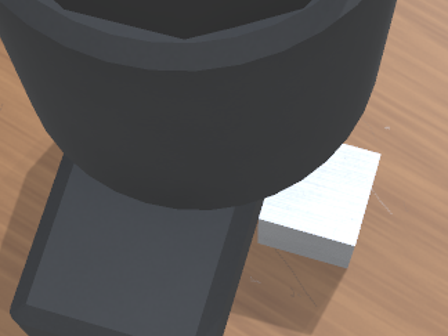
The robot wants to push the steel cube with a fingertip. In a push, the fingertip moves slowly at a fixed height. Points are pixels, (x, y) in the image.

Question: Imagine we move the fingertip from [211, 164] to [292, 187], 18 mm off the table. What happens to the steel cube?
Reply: It slides along with almost no turn.
